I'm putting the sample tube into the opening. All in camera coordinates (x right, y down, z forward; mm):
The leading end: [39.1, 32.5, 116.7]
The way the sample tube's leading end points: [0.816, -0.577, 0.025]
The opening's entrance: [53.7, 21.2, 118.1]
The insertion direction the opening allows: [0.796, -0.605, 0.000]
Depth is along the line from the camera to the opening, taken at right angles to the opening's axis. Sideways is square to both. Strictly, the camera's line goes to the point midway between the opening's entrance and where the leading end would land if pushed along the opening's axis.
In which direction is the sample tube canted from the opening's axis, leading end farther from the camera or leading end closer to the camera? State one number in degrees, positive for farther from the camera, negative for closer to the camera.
+2.1
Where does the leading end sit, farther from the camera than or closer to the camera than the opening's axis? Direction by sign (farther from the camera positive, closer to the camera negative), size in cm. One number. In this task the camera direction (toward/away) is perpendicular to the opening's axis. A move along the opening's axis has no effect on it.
-0.12
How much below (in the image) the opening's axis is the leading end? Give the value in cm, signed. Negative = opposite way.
+0.07
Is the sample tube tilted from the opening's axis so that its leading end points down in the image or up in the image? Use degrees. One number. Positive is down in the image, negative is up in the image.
+1.2
